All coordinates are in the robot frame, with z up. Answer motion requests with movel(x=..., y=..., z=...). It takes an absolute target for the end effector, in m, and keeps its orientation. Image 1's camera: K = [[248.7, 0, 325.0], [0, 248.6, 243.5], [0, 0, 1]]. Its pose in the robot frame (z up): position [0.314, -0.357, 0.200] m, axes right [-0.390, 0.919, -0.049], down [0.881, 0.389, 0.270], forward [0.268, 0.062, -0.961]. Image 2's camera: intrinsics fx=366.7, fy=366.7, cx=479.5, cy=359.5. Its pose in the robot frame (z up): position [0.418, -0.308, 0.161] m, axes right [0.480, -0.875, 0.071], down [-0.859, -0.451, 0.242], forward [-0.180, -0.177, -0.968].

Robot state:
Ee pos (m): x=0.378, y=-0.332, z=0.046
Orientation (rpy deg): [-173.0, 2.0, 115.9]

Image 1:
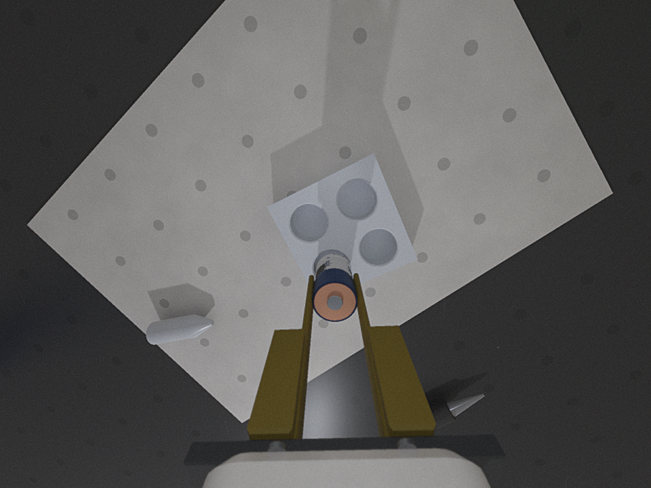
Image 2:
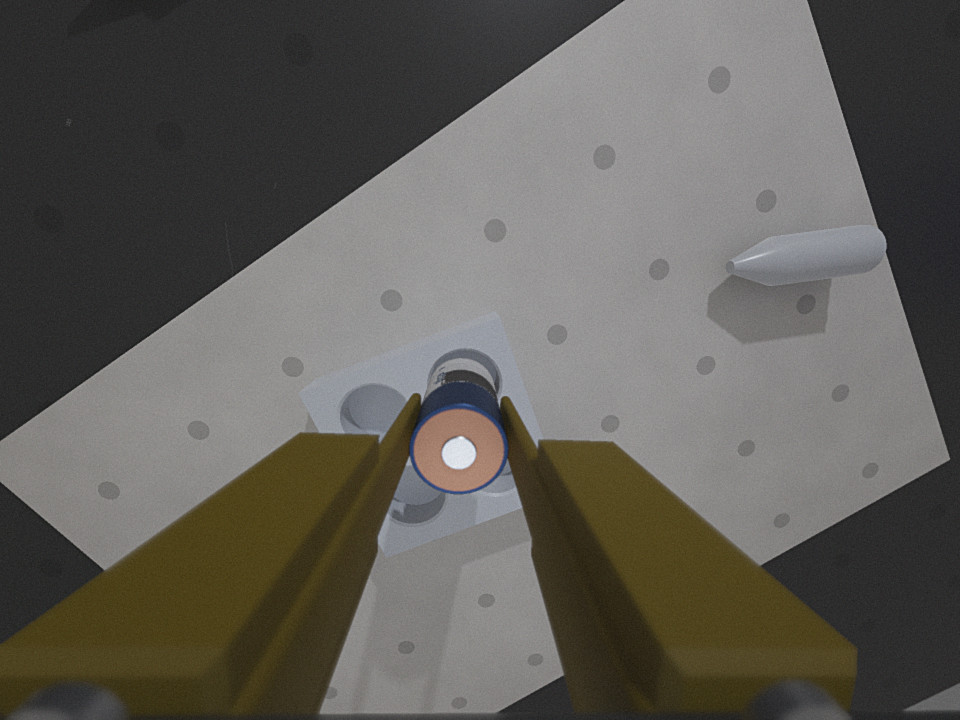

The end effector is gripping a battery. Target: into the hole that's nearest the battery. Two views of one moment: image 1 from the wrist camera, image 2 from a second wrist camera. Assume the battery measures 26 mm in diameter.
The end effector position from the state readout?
x=0.378, y=-0.332, z=0.046
